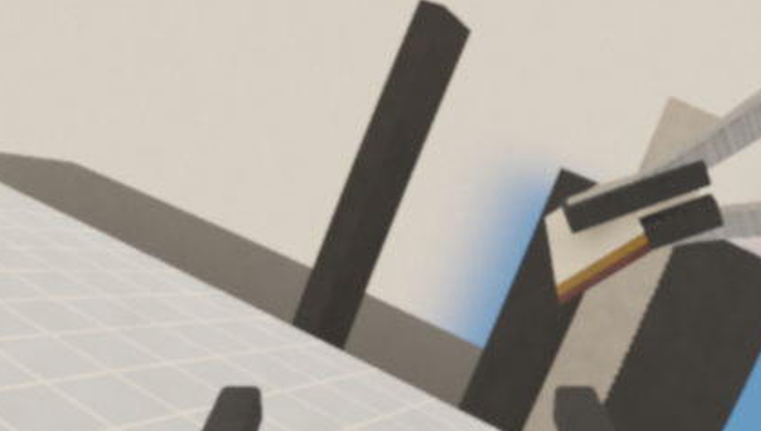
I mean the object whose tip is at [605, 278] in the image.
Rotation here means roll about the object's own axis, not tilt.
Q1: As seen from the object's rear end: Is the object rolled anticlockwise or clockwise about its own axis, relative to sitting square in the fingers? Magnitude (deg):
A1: clockwise, 12.8°
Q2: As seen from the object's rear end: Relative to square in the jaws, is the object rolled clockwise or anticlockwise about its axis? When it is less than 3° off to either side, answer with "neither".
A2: clockwise
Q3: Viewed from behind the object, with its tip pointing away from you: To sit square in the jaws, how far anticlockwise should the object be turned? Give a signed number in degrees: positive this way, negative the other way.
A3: 12.8
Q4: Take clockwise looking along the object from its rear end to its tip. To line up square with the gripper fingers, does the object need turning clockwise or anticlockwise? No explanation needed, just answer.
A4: anticlockwise
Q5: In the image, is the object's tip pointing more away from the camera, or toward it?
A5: toward
